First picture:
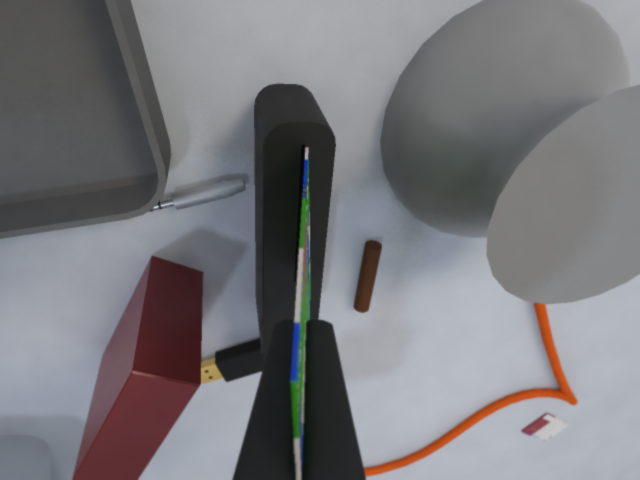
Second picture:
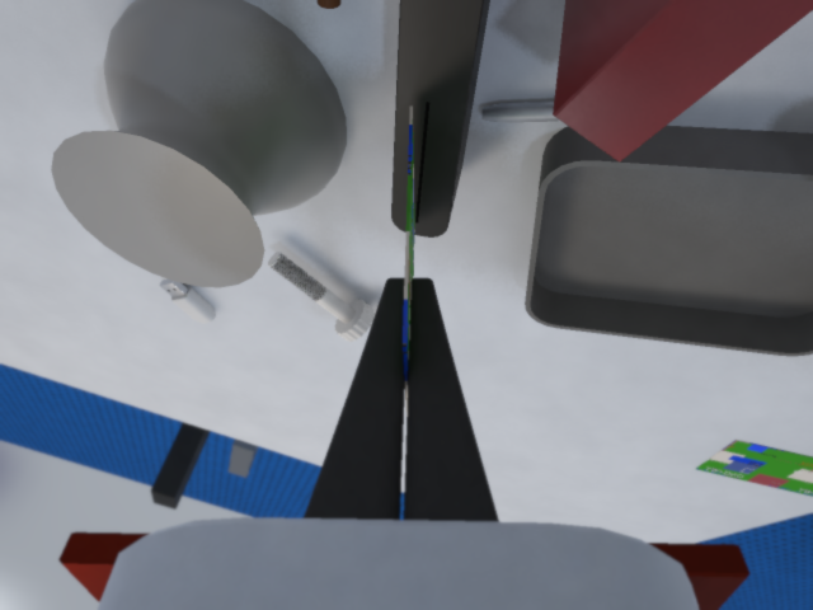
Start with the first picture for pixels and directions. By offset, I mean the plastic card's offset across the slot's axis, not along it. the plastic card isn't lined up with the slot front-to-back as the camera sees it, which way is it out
back, away from the camera
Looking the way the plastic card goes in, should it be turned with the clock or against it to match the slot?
With it
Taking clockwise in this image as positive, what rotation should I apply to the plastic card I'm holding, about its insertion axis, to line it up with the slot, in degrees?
+4°
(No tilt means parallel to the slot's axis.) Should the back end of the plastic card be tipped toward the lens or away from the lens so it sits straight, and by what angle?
Away from the lens, 3°
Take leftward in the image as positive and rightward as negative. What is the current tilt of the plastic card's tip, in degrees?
-10°
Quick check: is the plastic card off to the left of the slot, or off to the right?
It's off to the right.
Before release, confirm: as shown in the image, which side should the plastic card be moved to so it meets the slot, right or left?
Left
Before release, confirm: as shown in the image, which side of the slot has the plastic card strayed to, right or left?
Right
